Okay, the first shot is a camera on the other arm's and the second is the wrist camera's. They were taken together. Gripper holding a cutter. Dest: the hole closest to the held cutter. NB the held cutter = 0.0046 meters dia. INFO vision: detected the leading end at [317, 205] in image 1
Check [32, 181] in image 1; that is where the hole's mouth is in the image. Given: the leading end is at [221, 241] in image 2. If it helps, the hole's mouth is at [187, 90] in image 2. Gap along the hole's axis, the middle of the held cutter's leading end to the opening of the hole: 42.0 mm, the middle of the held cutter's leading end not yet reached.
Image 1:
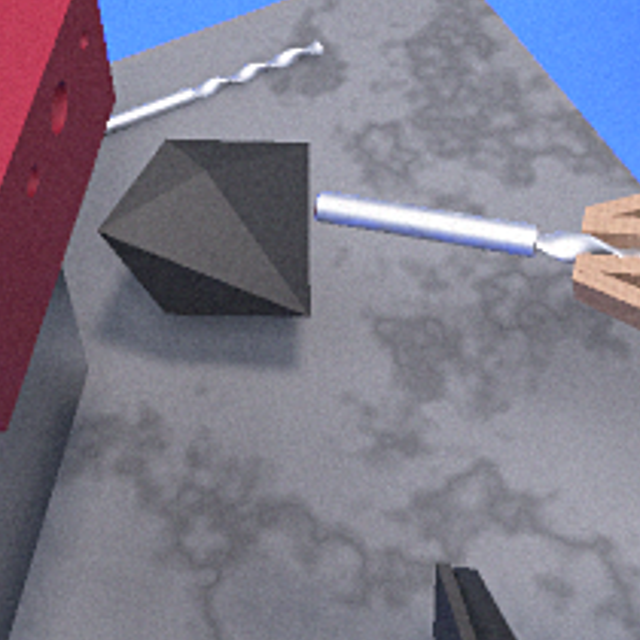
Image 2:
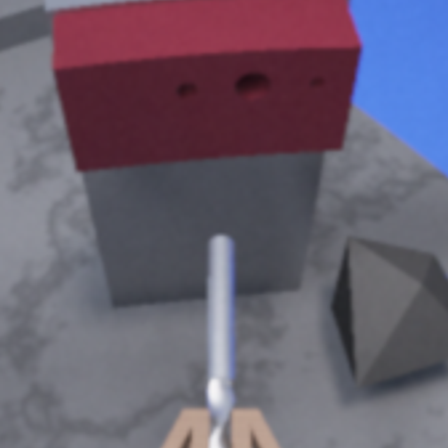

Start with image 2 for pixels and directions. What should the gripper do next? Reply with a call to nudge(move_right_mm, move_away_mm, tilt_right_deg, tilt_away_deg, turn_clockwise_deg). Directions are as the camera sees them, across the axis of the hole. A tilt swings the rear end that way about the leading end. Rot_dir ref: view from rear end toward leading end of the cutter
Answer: nudge(-2.7, -1.3, 6, 5, 0)
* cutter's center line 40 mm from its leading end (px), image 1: [596, 251]
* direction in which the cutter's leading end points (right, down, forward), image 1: [-0.95, -0.15, 0.26]
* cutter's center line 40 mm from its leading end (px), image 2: [221, 426]
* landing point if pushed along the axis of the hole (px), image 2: [199, 93]
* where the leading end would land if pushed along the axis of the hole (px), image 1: [39, 171]

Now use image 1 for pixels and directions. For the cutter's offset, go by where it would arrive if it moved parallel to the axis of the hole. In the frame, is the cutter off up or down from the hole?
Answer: up

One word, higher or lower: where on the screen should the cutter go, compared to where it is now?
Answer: lower
